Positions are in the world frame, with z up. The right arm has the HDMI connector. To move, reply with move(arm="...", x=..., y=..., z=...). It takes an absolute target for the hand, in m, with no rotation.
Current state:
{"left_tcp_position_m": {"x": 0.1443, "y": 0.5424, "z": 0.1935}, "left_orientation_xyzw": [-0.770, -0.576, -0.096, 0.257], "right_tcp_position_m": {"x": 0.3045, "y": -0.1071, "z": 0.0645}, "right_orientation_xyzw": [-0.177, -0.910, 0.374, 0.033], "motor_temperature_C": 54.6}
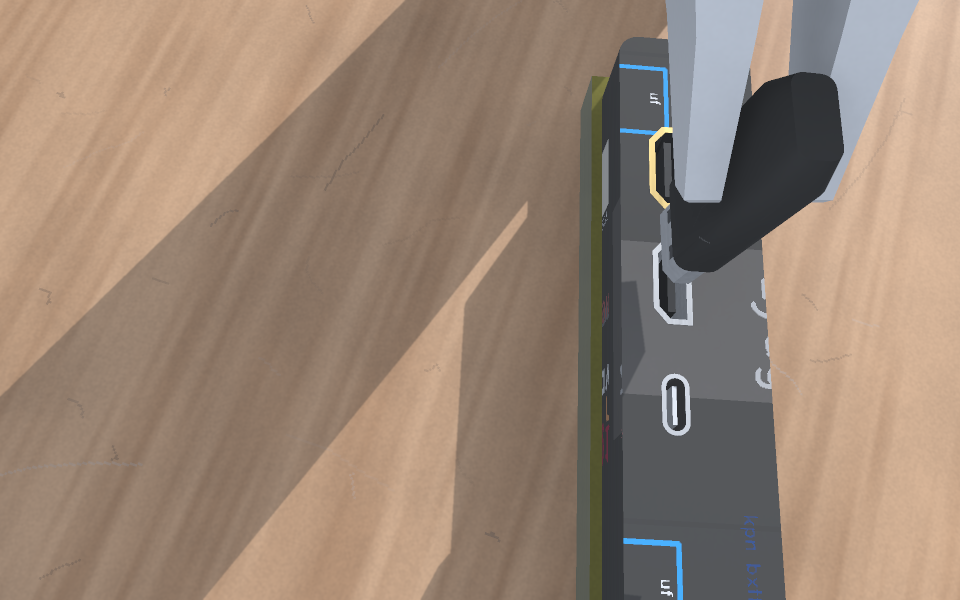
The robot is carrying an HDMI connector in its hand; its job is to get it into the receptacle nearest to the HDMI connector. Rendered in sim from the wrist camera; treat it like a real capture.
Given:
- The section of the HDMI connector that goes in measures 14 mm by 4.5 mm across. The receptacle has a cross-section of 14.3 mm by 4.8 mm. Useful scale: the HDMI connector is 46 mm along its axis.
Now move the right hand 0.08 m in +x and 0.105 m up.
move(arm="right", x=0.3845, y=-0.1071, z=0.1695)
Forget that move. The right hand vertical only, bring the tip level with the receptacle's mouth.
move(arm="right", x=0.3045, y=-0.1071, z=0.0571)
